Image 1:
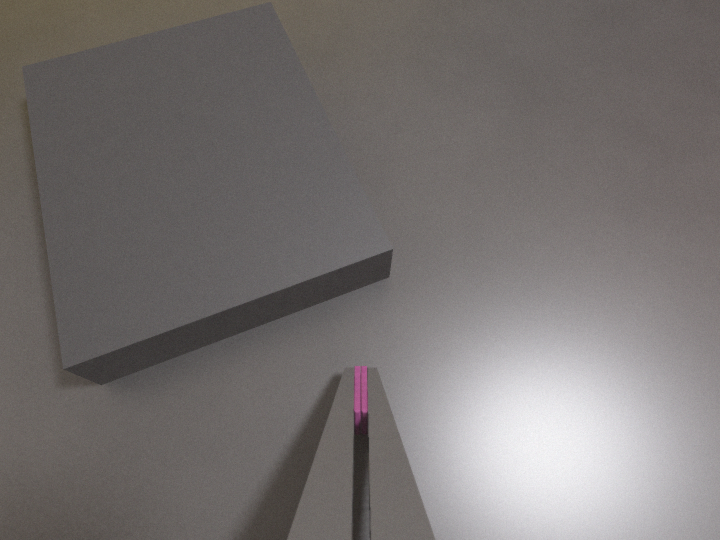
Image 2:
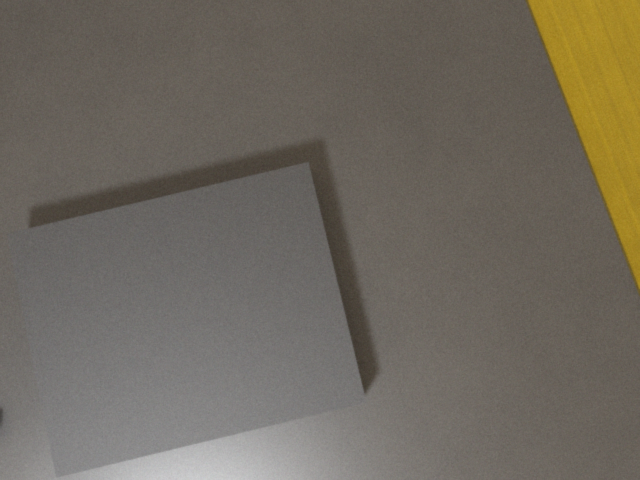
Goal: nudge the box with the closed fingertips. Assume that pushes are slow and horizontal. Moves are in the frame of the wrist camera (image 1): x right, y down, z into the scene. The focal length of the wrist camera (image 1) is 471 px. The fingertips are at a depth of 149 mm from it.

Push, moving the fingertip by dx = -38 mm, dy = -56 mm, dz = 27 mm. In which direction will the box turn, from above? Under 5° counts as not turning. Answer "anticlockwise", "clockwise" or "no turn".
anticlockwise
